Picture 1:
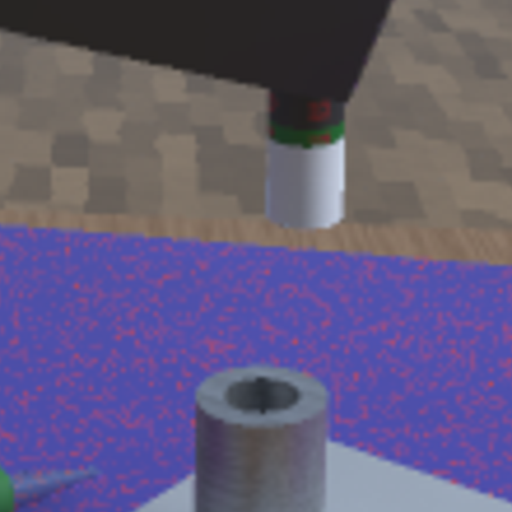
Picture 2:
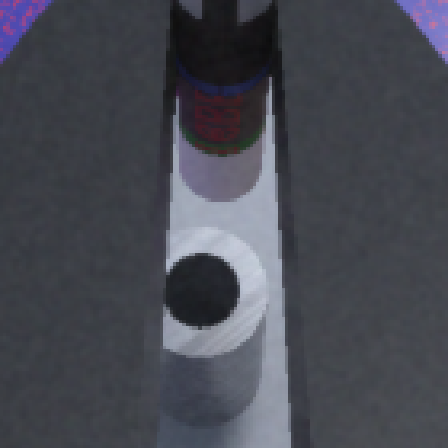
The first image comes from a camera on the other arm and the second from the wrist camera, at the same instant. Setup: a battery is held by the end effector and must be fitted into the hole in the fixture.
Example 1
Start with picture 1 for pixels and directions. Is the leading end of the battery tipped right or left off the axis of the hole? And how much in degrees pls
0 deg
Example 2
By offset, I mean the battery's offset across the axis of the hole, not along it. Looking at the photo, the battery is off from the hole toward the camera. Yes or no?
Yes
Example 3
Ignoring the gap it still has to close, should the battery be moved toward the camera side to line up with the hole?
No
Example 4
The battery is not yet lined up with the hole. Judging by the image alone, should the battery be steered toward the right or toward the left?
Toward the left
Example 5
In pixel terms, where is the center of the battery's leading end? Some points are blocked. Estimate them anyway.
[304, 216]
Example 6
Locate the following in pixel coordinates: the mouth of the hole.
[262, 395]
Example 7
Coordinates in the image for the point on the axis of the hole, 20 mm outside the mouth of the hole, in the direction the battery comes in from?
[265, 263]
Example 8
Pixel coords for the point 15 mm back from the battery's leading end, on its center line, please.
[306, 113]
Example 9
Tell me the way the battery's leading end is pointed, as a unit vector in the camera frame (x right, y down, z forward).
[-0.04, 0.95, 0.30]
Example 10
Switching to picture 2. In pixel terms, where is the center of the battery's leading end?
[220, 164]
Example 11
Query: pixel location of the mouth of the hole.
[201, 290]
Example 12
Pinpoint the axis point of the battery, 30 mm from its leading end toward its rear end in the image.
[223, 31]
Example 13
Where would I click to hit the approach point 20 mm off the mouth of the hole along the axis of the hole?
[198, 226]
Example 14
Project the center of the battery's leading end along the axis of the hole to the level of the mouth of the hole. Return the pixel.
[220, 258]
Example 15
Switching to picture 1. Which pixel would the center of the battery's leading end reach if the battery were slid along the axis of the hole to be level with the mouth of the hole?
[298, 400]
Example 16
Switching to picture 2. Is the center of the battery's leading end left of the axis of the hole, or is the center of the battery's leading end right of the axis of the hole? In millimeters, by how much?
Right, 2.9 mm
